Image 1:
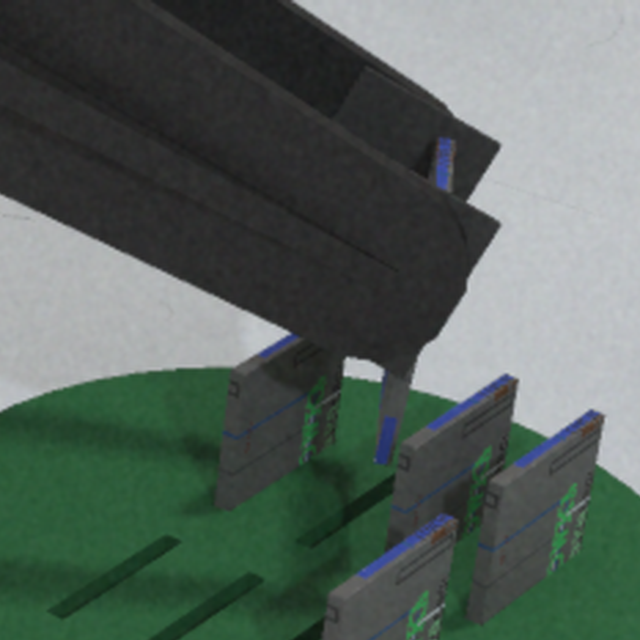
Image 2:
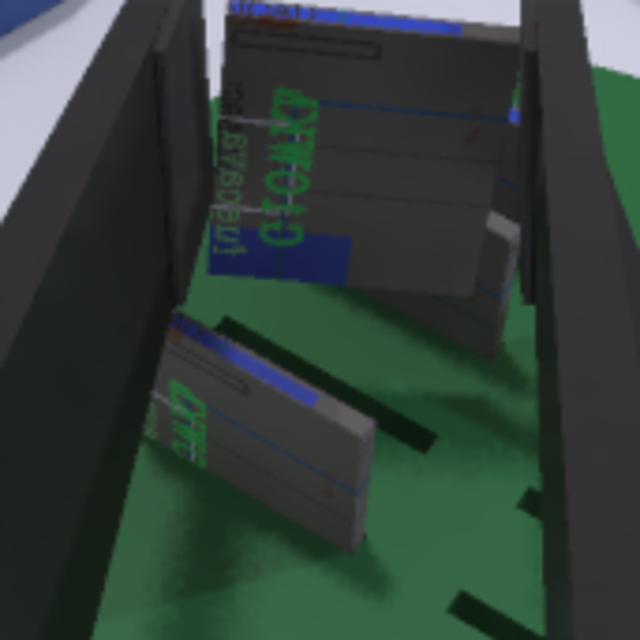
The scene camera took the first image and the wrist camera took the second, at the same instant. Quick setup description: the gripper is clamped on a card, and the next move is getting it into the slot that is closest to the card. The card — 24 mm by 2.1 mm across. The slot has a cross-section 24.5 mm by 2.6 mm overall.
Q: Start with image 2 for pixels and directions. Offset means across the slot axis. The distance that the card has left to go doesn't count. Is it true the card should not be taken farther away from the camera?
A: Yes
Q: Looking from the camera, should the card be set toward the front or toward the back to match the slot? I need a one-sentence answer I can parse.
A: It should be set toward the front.
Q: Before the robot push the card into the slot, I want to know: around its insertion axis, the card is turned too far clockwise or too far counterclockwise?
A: Too far counterclockwise
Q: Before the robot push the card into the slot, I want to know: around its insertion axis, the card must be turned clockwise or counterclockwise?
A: Clockwise
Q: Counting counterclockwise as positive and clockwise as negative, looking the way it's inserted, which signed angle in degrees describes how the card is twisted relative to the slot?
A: 30°
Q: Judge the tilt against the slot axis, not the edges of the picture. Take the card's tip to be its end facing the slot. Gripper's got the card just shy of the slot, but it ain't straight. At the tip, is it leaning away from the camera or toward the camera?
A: Toward
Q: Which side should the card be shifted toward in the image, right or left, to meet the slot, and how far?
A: Left, 0.9 mm
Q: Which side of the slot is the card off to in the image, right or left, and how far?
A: Right, 0.9 mm
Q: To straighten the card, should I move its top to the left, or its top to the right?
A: Top to the left
